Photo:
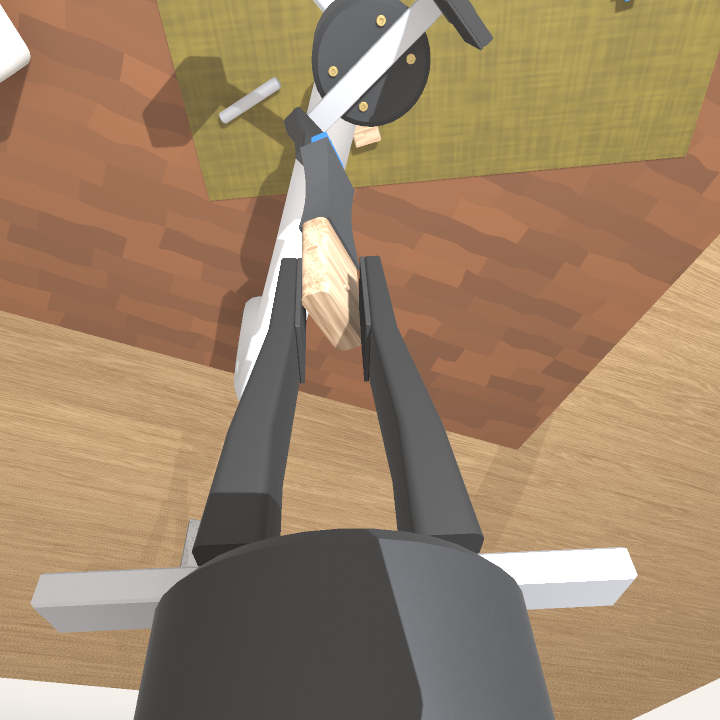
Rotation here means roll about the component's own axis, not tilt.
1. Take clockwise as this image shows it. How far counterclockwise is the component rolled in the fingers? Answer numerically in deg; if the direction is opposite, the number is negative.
24
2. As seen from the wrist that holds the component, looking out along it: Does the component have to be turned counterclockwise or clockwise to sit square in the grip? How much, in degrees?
Clockwise, 24°
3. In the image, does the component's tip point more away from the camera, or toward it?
Away
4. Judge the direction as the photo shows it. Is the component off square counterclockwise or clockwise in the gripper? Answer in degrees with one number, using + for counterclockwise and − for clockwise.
24
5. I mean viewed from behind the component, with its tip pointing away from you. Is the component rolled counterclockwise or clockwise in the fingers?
Counterclockwise
